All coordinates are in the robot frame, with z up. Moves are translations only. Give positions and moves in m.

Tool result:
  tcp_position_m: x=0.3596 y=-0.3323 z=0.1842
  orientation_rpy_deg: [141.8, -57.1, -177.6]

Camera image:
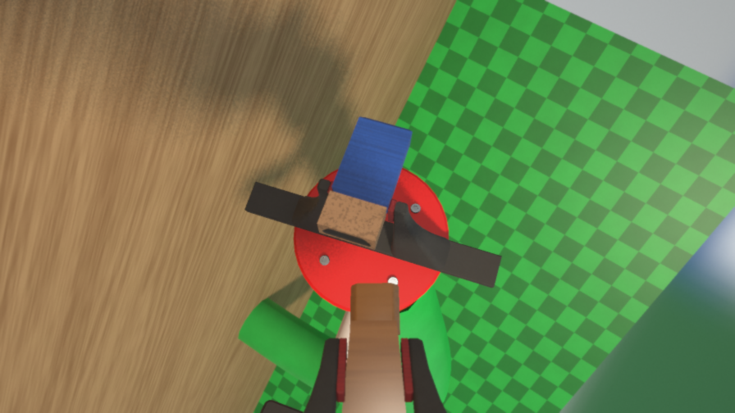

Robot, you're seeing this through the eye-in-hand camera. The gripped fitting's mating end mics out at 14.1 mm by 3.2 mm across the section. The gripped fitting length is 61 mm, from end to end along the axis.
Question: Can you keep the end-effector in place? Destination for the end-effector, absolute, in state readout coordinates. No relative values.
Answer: x=0.3596 y=-0.3323 z=0.1842
